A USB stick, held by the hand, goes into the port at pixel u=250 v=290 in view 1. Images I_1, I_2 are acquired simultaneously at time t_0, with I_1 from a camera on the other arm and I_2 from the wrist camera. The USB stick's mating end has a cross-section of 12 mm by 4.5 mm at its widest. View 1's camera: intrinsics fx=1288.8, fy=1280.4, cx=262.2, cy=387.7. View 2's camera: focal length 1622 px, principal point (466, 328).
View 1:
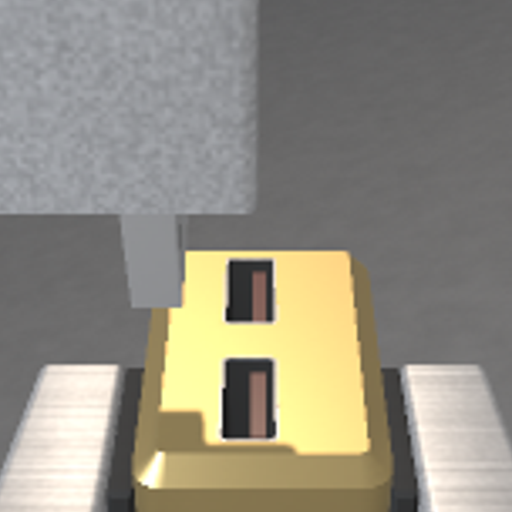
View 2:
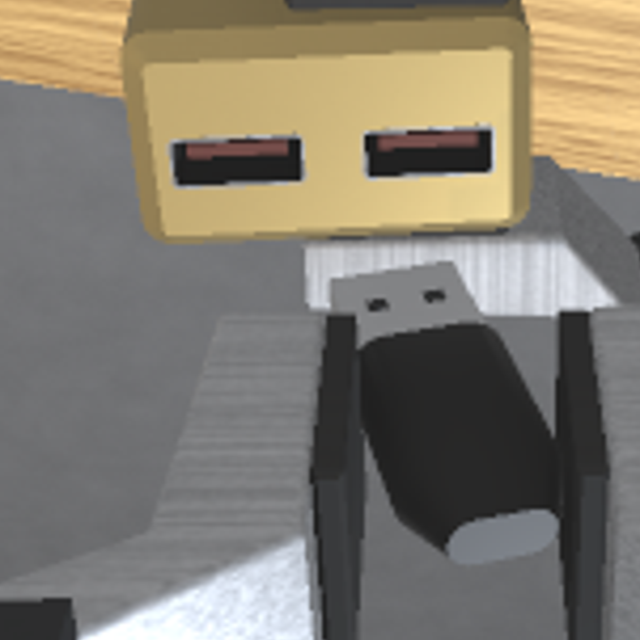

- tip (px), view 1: (160, 263)
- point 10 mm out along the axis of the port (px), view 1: (249, 205)
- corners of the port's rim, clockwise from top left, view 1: (228, 259), (273, 259), (274, 323), (225, 323)
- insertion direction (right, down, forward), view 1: [0.00, 0.80, 0.60]
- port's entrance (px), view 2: (237, 161)
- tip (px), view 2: (391, 287)
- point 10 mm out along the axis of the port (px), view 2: (233, 213)
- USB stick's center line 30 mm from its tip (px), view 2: (481, 488)
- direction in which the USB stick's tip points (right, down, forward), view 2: [-0.27, -0.55, 0.79]
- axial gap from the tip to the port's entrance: 11.9 mm
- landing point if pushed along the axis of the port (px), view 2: (386, 224)
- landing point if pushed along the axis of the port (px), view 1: (166, 369)
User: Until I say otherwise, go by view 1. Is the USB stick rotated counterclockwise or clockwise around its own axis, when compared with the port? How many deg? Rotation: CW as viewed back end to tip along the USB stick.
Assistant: 0°
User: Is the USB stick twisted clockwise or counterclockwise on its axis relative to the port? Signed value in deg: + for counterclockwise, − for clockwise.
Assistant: 0
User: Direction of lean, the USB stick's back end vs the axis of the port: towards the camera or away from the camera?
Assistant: towards
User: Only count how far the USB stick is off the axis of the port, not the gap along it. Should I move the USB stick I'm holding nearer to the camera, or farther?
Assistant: I should move it farther.
